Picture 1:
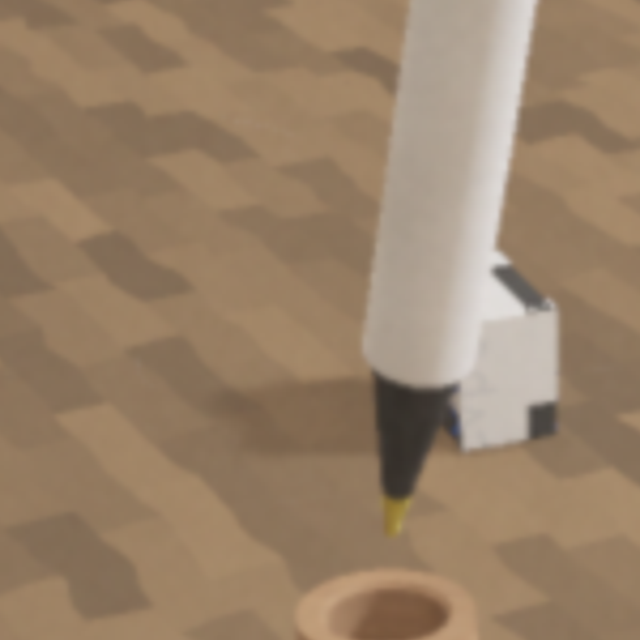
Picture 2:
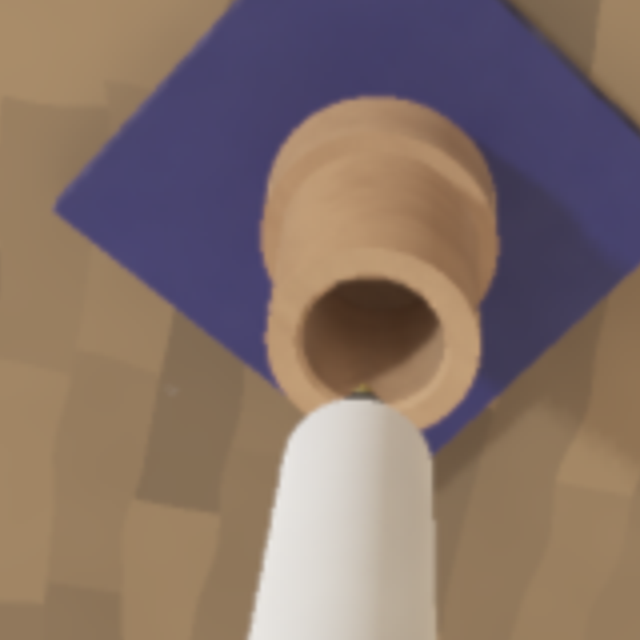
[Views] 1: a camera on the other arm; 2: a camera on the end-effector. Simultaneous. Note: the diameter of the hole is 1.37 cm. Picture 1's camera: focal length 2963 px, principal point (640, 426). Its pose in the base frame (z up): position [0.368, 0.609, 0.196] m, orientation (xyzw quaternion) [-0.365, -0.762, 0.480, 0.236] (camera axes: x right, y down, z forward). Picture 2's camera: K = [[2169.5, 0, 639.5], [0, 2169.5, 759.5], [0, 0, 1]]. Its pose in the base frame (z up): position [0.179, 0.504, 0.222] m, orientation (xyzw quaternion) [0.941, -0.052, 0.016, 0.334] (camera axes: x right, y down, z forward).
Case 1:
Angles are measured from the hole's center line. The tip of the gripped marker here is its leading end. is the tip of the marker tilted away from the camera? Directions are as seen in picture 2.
yes
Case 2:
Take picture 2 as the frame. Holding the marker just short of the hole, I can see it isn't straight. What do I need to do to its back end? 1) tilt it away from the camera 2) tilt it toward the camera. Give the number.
1
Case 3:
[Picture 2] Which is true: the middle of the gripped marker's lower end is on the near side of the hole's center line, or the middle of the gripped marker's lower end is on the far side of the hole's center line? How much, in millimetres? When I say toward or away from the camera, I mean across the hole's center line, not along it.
near side, 0.5 mm
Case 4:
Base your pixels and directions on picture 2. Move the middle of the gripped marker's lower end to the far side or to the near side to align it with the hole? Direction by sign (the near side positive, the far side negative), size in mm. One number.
-0.5
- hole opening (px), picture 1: (386, 612)
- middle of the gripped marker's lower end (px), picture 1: (390, 534)
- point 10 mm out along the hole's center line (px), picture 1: (383, 533)
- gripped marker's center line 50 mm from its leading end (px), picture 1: (449, 154)
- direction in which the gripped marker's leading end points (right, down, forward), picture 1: [-0.17, 0.79, 0.59]
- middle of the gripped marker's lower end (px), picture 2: (364, 391)
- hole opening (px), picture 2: (373, 345)
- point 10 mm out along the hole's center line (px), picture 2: (370, 397)
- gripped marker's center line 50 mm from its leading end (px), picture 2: (349, 572)
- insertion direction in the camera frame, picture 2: [-0.06, -0.63, 0.78]
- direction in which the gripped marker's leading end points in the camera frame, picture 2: [-0.09, -0.41, 0.91]
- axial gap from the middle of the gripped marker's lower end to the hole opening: 9.9 mm
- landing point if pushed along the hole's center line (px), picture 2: (368, 340)
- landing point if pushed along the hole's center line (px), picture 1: (392, 612)
